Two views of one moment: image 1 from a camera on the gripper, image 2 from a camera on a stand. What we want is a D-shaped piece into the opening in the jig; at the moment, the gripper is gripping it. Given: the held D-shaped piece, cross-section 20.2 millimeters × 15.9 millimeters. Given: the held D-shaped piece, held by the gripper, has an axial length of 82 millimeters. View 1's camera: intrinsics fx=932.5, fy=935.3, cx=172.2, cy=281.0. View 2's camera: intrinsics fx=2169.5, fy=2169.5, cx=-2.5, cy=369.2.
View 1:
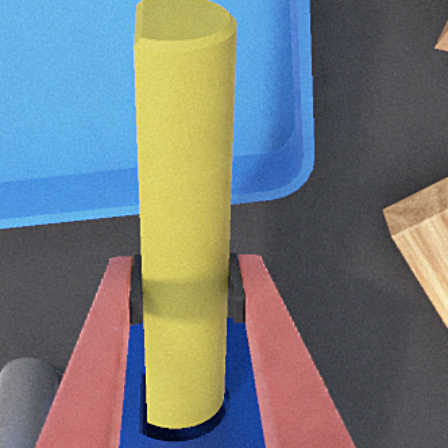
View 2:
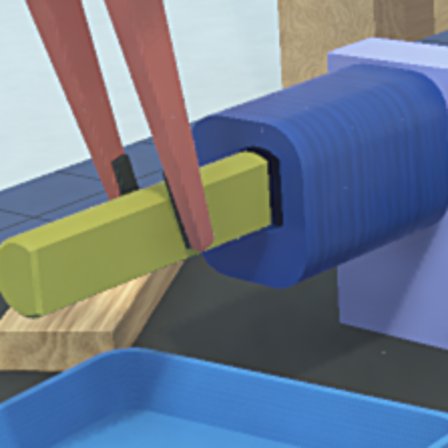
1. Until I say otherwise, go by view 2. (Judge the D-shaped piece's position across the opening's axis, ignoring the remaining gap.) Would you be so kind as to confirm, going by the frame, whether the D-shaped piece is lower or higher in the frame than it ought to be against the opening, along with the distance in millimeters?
Higher, 0.7 mm
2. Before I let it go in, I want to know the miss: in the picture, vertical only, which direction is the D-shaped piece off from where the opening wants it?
Up
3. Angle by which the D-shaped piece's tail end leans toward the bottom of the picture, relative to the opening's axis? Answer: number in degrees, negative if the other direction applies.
0.0
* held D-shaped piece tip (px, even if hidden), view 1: (175, 396)
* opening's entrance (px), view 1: (174, 400)
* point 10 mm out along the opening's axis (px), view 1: (174, 365)
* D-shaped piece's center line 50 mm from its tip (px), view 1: (173, 192)
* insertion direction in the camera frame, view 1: [0.01, 0.79, 0.61]
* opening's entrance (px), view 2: (260, 189)
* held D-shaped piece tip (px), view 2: (255, 188)
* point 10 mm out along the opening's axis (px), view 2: (234, 199)
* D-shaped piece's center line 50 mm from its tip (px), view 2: (116, 242)
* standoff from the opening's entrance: 1.8 mm
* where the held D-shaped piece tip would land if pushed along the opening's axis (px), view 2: (259, 187)
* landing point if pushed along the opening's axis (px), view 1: (175, 402)
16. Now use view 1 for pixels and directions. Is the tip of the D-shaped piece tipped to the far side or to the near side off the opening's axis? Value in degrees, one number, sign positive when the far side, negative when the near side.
-0.2
